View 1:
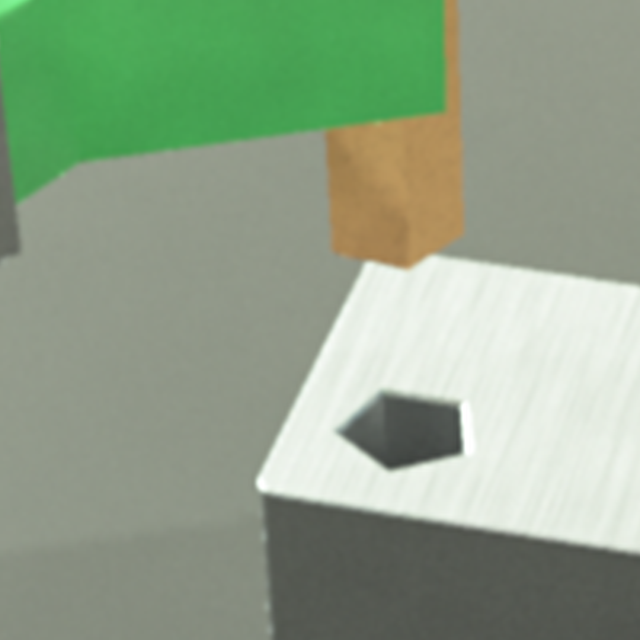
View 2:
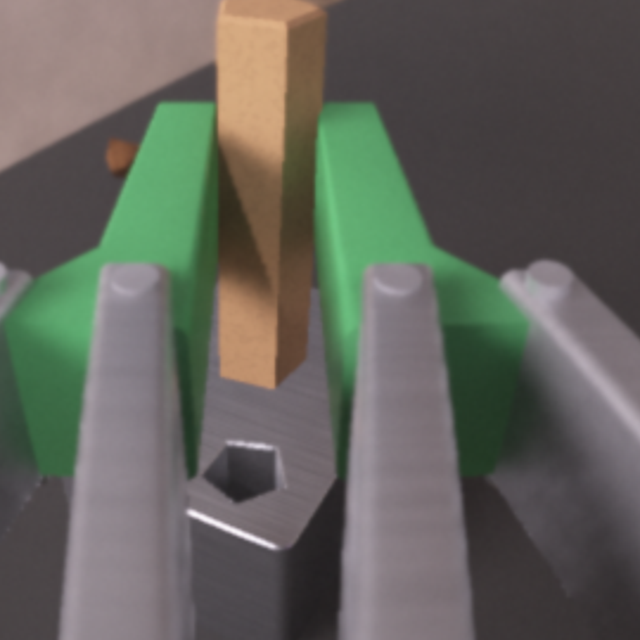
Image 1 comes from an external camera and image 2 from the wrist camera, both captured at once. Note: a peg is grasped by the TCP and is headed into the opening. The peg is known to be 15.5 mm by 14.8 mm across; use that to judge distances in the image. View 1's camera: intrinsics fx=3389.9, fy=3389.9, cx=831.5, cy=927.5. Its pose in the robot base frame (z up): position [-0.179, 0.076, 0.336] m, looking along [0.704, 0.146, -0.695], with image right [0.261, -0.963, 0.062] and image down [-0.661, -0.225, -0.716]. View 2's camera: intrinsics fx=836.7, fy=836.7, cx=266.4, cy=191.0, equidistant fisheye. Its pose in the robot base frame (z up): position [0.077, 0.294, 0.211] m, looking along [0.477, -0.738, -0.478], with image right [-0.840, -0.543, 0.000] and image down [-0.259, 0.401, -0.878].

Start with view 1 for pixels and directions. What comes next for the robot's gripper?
Roll the peg 27° clockwise, as seen from its top. Shift the peg 1 mm right and 3 mm to the far side. Then slide it straight in.
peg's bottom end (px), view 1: (393, 236)
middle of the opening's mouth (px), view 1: (408, 428)
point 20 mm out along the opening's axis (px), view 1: (404, 291)
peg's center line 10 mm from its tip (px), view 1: (390, 162)
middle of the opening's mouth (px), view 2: (245, 469)
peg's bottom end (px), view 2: (259, 362)
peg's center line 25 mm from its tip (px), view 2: (262, 241)
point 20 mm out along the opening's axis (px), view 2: (243, 396)
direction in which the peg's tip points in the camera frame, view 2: [-0.02, 0.87, 0.49]
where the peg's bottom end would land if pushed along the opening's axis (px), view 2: (260, 476)
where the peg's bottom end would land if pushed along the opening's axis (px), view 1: (400, 444)
